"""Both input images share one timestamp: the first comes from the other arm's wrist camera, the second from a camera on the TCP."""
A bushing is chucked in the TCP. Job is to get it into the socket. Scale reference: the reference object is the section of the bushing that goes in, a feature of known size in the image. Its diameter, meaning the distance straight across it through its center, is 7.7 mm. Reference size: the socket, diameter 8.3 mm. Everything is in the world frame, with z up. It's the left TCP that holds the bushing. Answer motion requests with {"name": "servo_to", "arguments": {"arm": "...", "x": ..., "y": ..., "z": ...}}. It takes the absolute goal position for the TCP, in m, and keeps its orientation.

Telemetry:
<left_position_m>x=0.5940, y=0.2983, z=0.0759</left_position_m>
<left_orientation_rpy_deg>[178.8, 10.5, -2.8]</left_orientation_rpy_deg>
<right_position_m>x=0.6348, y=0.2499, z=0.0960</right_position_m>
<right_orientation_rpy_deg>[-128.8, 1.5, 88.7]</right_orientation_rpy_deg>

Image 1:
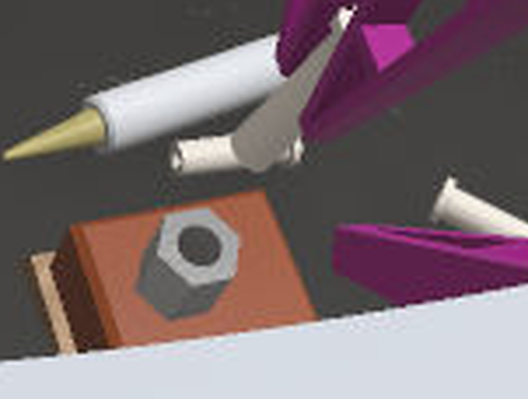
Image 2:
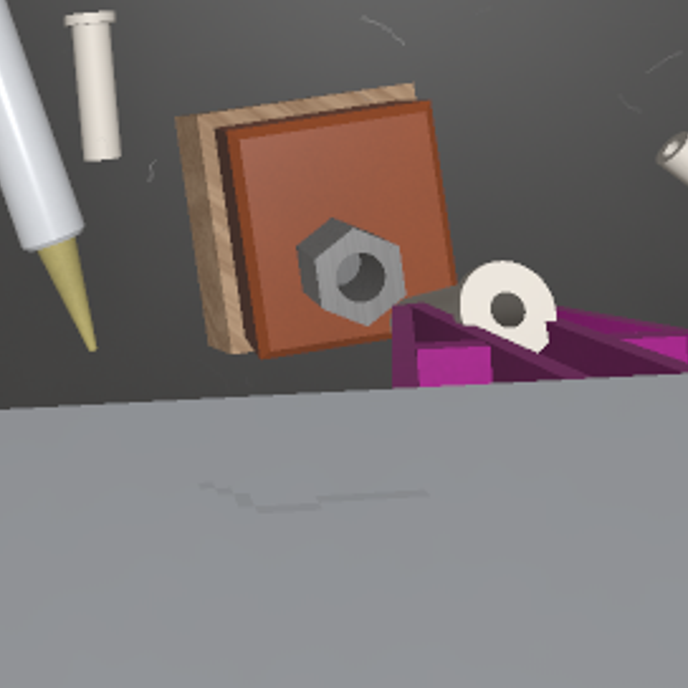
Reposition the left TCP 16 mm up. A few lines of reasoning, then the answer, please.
Now at x=0.5940, y=0.2983, z=0.0759
Move by x=0.0000, y=0.0000, z=0.0160
x: 0.5940 + 0.0000 = 0.5940
y: 0.2983 + 0.0000 = 0.2983
z: 0.0759 + 0.0160 = 0.0919
Final answer: {"name": "servo_to", "arguments": {"arm": "left", "x": 0.5940, "y": 0.2983, "z": 0.0919}}
